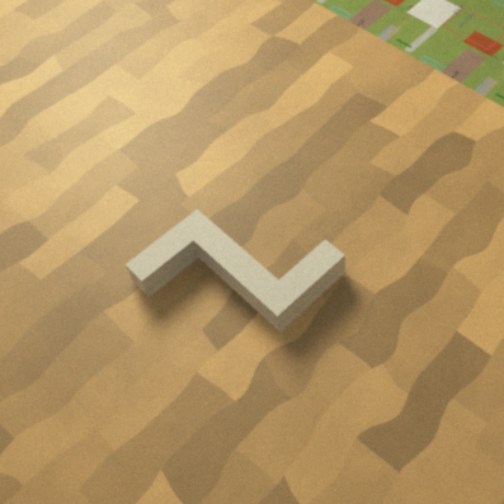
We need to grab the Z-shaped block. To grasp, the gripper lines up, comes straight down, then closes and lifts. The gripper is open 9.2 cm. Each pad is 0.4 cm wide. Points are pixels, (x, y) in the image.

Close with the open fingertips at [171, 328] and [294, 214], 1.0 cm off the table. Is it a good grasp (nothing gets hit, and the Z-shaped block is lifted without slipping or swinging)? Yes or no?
Yes
